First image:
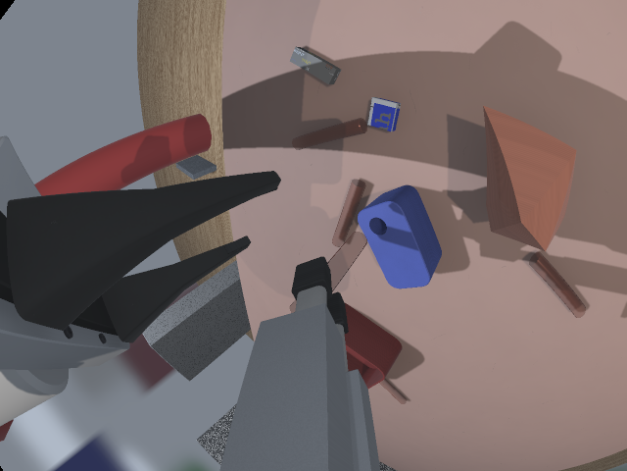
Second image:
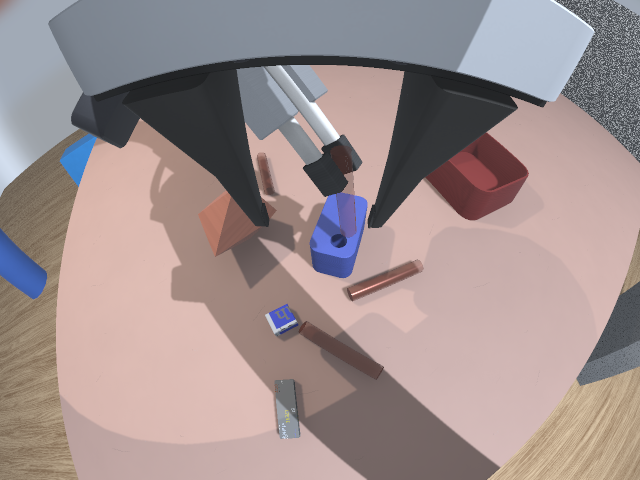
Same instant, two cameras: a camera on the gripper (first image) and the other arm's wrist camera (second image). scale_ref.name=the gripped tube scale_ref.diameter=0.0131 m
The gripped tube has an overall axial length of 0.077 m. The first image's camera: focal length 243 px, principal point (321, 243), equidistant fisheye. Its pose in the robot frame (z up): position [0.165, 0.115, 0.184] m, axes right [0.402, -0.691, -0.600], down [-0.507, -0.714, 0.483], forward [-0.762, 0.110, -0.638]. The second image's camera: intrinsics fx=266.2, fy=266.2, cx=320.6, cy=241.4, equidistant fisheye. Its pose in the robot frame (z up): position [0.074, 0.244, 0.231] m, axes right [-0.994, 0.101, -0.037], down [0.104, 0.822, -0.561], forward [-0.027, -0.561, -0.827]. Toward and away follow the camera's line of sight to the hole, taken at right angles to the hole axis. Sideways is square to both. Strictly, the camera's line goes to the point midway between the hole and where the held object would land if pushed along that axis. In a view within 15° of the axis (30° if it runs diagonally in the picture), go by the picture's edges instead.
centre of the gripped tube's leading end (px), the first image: (359, 238)
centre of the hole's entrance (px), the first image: (377, 226)
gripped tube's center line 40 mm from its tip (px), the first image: (334, 271)
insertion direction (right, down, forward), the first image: [0.60, -0.48, 0.64]
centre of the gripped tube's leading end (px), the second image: (348, 231)
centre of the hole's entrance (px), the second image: (338, 240)
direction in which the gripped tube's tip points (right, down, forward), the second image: [0.13, 0.63, 0.77]
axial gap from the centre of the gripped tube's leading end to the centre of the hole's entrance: 16.0 mm
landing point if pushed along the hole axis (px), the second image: (347, 242)
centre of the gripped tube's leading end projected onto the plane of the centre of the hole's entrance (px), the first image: (369, 228)
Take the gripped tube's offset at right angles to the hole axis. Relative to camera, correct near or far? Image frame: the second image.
Far
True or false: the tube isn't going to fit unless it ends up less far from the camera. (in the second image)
False
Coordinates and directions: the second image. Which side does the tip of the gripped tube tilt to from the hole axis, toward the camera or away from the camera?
toward
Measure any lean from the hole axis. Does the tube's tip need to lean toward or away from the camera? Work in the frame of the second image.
It needs to lean away from the camera.
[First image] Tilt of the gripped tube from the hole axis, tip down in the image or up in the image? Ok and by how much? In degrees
up, 5.5 deg
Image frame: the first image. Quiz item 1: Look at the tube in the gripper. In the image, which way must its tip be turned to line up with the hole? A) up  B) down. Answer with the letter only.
B
